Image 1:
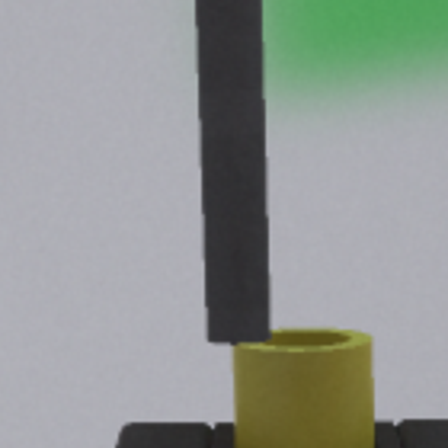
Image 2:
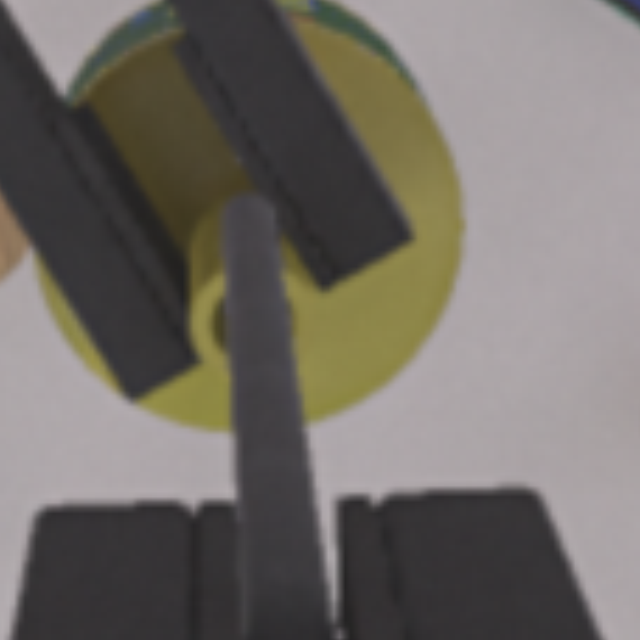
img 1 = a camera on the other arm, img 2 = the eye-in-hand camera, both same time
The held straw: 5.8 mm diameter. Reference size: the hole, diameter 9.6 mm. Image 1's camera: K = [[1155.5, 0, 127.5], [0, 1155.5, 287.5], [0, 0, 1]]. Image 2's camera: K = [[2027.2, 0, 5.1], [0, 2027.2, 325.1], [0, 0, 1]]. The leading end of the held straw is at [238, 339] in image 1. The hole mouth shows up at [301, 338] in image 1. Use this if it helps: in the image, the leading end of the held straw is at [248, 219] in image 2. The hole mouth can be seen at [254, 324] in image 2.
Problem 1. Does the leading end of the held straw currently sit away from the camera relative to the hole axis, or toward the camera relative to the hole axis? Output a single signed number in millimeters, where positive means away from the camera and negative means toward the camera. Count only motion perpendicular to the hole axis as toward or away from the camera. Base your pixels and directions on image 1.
-11.0
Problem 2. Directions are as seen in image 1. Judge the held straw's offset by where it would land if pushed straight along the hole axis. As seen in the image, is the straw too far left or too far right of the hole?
Too far left
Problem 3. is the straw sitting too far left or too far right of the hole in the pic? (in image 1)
too far left
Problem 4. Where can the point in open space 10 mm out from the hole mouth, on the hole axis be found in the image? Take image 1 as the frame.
[299, 237]
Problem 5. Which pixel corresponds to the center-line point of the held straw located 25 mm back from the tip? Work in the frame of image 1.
[230, 55]
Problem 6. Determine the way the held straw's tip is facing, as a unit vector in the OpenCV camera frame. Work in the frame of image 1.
[0.04, 0.99, 0.12]
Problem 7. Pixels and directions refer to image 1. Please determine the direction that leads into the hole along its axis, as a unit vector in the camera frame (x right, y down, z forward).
[0.04, 0.99, 0.12]
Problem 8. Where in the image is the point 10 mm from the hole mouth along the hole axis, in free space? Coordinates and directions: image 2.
[256, 353]
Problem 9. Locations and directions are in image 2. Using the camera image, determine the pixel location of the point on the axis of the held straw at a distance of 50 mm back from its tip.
[263, 372]
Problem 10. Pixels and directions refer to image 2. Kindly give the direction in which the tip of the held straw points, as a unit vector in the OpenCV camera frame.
[0.09, -0.31, 0.95]
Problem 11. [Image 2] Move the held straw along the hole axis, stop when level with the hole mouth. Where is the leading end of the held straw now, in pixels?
[247, 214]
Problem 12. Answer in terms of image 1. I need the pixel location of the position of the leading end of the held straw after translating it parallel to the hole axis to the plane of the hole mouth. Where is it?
[239, 360]
